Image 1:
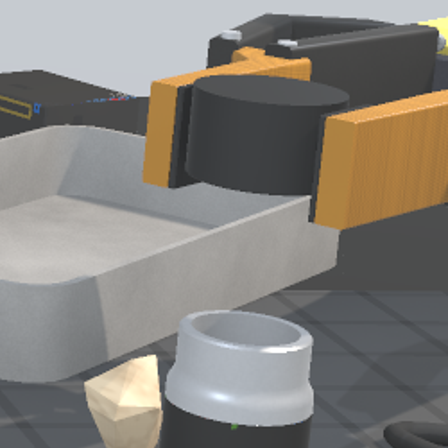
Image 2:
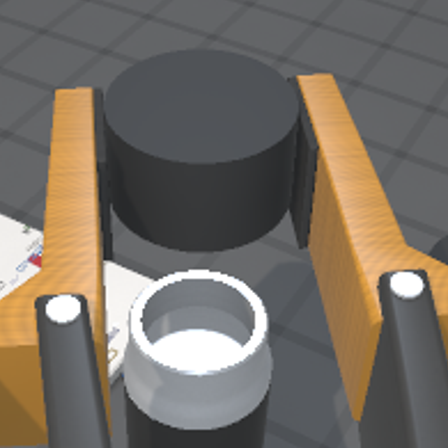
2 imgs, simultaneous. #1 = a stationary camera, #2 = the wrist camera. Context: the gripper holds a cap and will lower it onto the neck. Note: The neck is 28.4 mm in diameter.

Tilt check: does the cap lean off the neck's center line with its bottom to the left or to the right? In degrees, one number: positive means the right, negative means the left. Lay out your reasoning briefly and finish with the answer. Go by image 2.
Bottom at [200, 190]
10 mm back along its center line: [200, 146]
If it were straight, that would be at [200, 146]
The difference has a component of 0.1 px to the right
At about 5.83 px/mm, that's 0.1 / 5.83 = 0.0 mm
Its top leans asin(0.0 / 10) = 0° that way
Final answer: 0

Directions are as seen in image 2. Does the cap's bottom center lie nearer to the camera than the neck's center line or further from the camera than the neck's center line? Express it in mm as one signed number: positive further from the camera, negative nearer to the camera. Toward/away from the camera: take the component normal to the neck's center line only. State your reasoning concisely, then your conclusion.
Image 2: bottom at [200, 190], neck at [198, 318]
Image 1: bottom at [261, 177], neck at [245, 329]
Let g be the gap along the axis, d the offset away from image 2's camera, and s the offset to the right in image 2
s ≈ 0.0 mm
In image 2 it looks 22.9 mm out along the axis: 0.67 g + 0.75 d = 22.9
In image 1 it looks 33.0 mm out along the axis: 0.96 g - 0.23 d + 0.17 s = 33.0
Solving: g = 34.3 mm, d = -0.1 mm
Final answer: -0.1
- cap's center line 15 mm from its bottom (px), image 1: [268, 109]
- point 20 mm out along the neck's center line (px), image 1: [254, 241]
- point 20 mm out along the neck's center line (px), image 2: [199, 247]
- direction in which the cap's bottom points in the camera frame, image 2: [0.06, 0.75, 0.66]
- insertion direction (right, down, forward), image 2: [0.06, 0.75, 0.66]
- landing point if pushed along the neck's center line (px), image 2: [198, 318]
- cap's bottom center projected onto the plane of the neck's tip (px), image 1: [245, 329]
